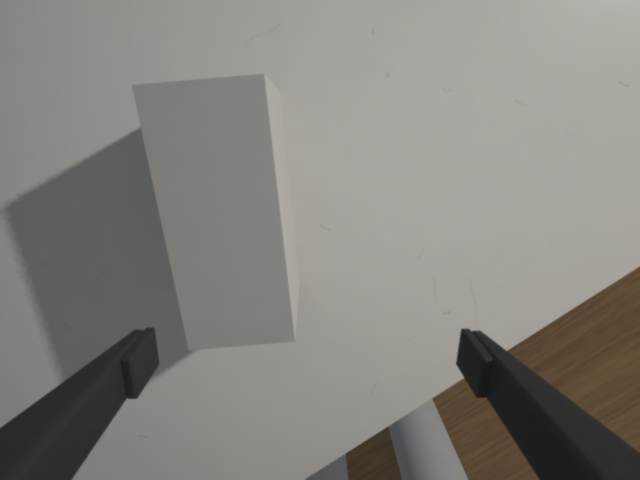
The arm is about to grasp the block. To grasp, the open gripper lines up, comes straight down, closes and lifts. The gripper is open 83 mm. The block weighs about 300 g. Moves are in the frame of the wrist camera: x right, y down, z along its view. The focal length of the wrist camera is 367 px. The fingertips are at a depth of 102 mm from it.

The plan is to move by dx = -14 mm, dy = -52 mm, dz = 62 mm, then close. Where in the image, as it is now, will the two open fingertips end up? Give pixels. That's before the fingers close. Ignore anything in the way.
(187, 186) and (374, 189)

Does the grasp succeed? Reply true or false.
false
